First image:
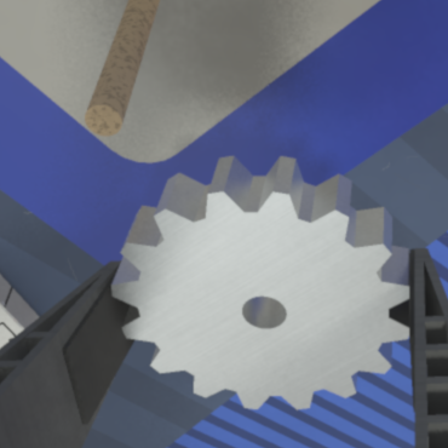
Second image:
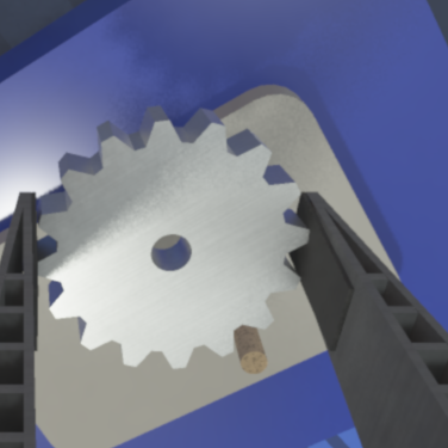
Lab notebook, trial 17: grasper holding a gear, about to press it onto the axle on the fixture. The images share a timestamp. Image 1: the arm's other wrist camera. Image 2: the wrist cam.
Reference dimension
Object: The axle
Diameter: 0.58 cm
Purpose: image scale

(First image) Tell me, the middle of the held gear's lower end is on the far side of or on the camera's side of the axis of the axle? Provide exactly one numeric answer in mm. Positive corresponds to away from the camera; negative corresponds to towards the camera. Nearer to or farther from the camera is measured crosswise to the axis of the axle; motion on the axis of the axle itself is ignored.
23
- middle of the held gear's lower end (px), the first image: [271, 274]
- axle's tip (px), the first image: [103, 120]
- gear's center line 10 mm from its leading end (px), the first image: [264, 311]
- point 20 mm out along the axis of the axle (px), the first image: [79, 190]
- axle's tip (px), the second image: [254, 362]
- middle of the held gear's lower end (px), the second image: [162, 231]
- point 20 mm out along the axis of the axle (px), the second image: [269, 416]
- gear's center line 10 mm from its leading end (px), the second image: [170, 252]
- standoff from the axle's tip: 5 mm
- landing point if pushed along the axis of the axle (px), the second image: [161, 222]
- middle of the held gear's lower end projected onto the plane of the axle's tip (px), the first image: [271, 258]

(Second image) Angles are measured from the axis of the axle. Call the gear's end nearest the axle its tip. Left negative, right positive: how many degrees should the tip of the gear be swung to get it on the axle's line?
5.5°

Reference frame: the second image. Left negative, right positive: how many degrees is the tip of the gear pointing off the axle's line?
-5.5°

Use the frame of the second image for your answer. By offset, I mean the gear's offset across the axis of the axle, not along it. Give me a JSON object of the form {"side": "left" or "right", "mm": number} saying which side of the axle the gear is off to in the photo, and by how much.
{"side": "left", "mm": 12}

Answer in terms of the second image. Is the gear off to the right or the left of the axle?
It's off to the left.
